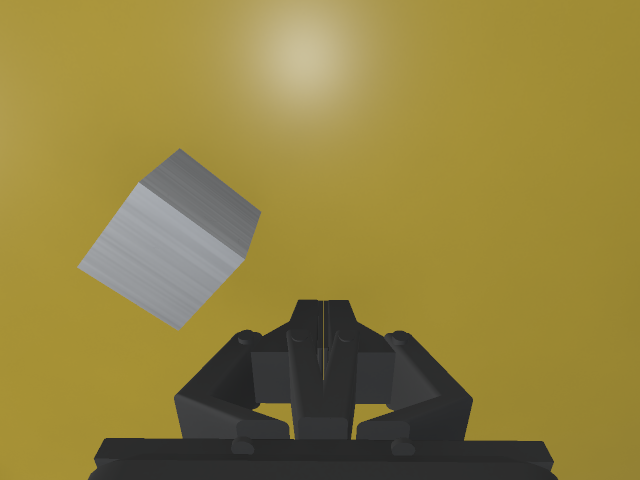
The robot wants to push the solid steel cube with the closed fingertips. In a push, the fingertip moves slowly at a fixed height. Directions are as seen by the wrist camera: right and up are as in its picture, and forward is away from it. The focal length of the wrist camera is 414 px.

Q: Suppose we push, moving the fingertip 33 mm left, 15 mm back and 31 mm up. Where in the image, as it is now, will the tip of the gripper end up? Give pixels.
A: (213, 232)

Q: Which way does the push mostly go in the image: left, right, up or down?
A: left

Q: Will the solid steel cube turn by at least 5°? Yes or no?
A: Yes
